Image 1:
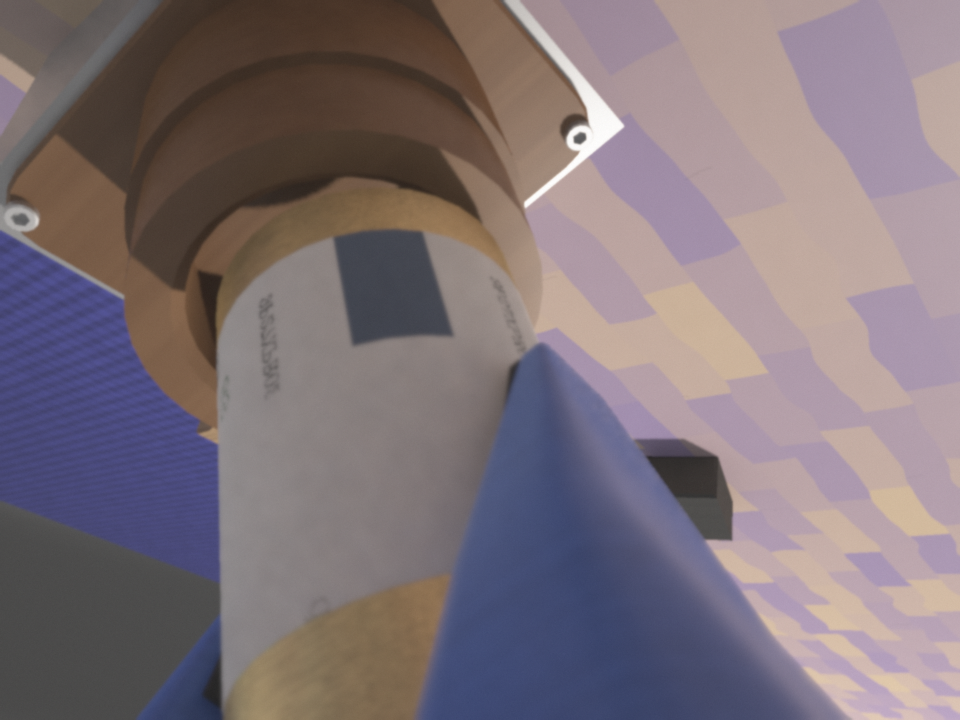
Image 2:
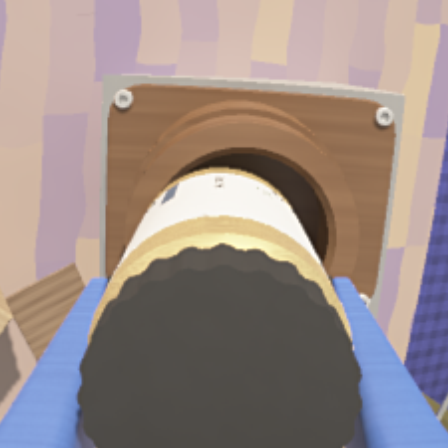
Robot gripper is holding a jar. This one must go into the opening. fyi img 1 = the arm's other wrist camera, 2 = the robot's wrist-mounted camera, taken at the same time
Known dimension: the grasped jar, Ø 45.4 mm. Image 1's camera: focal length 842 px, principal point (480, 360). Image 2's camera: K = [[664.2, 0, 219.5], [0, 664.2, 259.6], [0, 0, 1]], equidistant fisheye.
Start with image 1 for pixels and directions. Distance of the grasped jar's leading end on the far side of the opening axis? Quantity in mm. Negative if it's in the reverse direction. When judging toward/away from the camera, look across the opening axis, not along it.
-5
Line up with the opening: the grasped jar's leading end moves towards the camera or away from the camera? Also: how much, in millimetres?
away, 5 mm
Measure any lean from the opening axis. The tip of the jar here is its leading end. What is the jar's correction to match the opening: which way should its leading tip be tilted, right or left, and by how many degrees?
Right, 2 degrees
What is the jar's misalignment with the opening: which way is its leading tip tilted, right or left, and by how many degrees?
Left, 2 degrees
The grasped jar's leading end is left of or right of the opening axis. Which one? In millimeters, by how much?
right, 4 mm
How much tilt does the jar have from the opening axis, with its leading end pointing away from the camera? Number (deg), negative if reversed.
-2
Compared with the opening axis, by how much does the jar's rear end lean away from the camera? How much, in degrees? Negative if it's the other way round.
2
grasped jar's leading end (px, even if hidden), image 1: (367, 303)
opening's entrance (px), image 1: (344, 316)
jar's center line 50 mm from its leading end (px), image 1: (424, 582)
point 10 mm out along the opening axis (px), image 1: (349, 358)
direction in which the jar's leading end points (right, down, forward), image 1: [-0.22, -0.70, 0.68]
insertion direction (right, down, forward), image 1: [-0.19, -0.68, 0.71]
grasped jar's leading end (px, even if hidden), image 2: (219, 248)
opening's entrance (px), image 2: (242, 241)
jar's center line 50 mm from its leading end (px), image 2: (219, 310)
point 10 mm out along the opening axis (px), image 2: (243, 251)
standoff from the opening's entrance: 4 mm
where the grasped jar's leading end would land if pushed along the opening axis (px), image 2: (219, 244)
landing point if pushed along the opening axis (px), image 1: (365, 289)
